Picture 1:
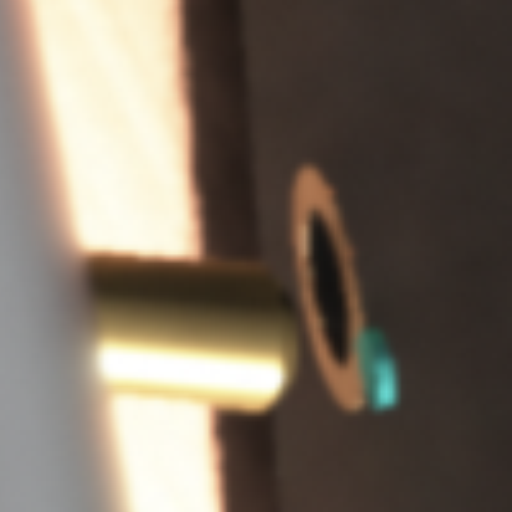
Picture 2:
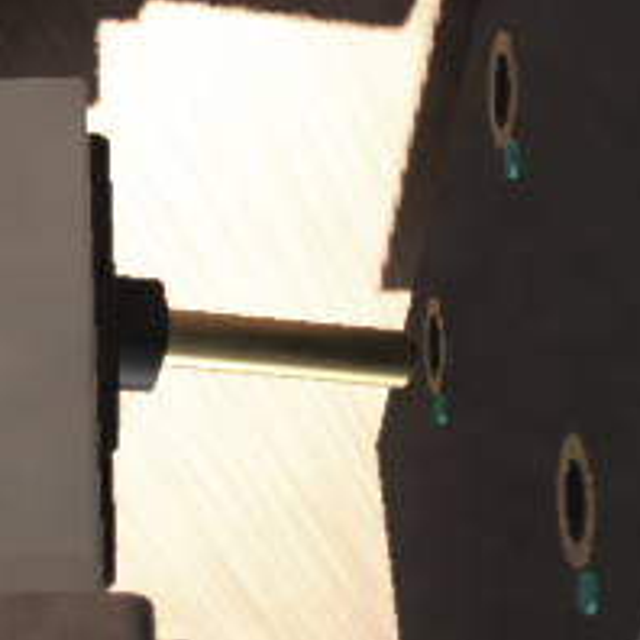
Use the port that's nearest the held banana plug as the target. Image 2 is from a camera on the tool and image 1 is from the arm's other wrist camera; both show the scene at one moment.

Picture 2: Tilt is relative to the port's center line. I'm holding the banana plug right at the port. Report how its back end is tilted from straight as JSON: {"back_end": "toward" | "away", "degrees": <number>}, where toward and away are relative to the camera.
{"back_end": "toward", "degrees": 10.4}

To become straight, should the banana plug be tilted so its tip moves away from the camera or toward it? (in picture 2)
It should be tilted so its tip moves toward the camera.

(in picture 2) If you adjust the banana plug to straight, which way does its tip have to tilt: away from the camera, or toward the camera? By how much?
Toward the camera, 10.4 degrees

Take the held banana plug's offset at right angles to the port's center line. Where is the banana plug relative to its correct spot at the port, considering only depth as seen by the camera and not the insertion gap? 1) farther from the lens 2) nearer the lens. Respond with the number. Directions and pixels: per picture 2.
1

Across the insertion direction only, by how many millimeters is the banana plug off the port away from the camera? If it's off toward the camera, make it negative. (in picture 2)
+0.9 mm

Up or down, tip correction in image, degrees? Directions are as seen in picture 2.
Up 6.2°

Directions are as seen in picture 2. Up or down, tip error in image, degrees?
Down 6.2°

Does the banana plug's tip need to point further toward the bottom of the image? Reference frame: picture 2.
No

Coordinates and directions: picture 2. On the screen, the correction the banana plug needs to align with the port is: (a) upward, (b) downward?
(a) upward
